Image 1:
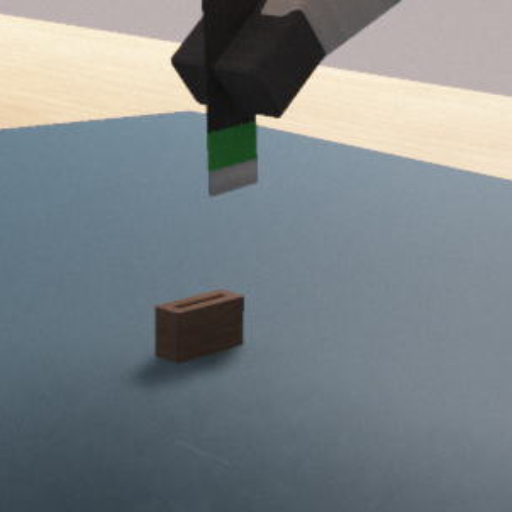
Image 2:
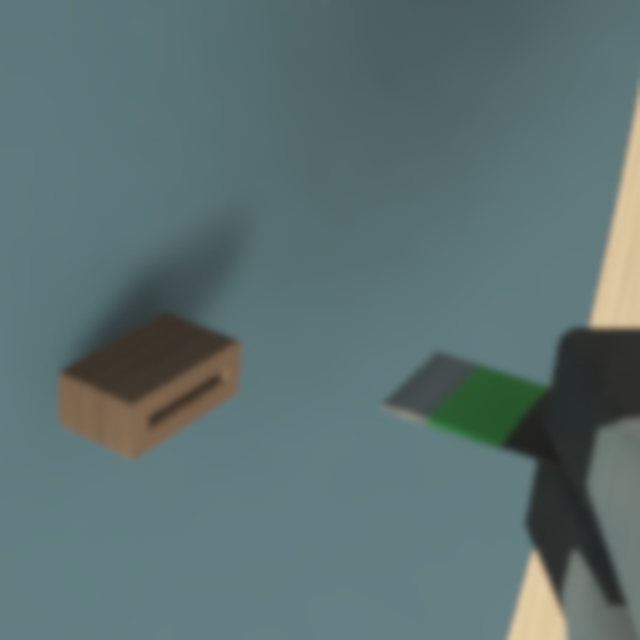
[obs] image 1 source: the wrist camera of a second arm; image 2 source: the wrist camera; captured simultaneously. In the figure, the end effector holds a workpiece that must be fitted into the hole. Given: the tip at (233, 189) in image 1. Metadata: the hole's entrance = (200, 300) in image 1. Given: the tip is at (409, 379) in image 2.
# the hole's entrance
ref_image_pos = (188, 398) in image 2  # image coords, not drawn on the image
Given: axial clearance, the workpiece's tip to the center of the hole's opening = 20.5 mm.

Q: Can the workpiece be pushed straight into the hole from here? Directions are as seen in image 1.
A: Not yet. Swing the workpiece's tail end 3° right and 4° away from the camera, pivoting on its tip. Shift the workpiece 5 mm left and 8 mm away from the camera. Then push it straight in.

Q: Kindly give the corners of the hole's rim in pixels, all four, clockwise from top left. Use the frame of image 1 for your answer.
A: (174, 306), (220, 294), (225, 295), (178, 307)

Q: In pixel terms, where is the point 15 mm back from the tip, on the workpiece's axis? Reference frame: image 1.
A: (230, 94)

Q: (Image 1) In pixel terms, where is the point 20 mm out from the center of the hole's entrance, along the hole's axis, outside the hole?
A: (201, 182)

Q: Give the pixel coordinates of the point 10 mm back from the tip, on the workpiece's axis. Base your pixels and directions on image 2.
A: (524, 416)

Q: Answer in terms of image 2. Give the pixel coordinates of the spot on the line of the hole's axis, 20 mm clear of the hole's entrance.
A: (379, 481)

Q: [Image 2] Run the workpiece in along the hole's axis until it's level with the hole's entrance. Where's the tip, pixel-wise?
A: (205, 300)

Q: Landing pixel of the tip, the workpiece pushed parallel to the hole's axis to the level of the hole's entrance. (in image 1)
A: (231, 314)
